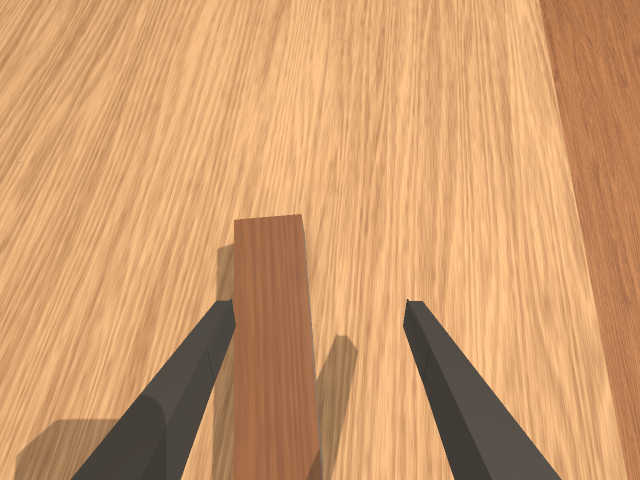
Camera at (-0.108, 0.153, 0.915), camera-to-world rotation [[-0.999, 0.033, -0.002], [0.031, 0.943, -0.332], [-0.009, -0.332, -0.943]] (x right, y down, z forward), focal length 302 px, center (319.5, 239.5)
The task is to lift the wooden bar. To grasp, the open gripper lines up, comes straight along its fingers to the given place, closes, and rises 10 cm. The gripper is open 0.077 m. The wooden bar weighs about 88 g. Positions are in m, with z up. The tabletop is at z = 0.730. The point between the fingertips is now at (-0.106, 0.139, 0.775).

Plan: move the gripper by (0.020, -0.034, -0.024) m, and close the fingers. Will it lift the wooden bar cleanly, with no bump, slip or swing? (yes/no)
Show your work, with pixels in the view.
Open fingertips: (213, 257) and (350, 256)
Their height above the table: 0.021 m
Way in: clear.
The fingers overlap it by 0.021 m from their tips.
Width at the pads: 0.038 m
Once gripped, the pads press on it head-on.
Weight: about 88 g
Center of mass: (276, 336)
The pads can hold that.
Answer: yes
